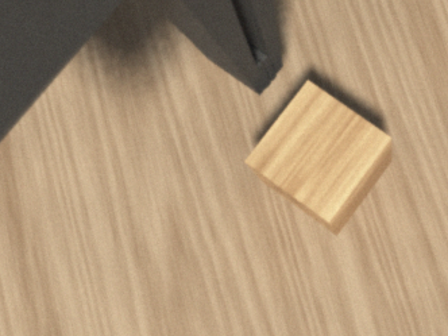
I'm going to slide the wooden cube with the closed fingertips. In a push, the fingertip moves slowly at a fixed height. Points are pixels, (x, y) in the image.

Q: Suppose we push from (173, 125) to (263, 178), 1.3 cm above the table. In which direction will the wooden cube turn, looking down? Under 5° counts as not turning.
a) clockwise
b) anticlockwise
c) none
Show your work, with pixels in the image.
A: In the image, it goes mostly right.
The center of mass is at (323, 161).
The push's line passes below the center of mass.
Pushing right, below the center of mass, turns it counterclockwise.
Answer: b
